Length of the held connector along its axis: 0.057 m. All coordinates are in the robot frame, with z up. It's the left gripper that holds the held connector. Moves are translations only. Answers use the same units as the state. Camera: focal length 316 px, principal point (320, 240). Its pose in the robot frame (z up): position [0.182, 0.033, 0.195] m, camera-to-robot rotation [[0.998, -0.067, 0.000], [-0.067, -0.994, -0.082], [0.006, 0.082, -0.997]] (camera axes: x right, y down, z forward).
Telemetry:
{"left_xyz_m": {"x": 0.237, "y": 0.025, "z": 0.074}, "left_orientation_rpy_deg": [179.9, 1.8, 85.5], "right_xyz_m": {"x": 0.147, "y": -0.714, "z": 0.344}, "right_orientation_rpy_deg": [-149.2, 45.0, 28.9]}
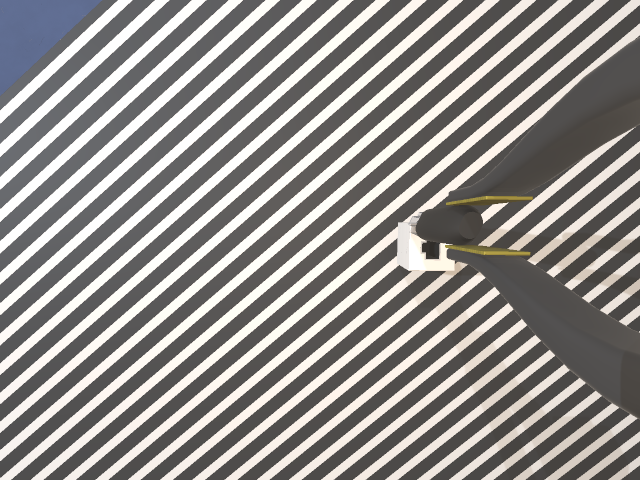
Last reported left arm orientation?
[179.9, 1.8, 85.5]

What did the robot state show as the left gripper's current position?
{"x": 0.237, "y": 0.025, "z": 0.074}

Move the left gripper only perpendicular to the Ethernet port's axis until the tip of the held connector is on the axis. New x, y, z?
{"x": 0.244, "y": 0.012, "z": 0.074}
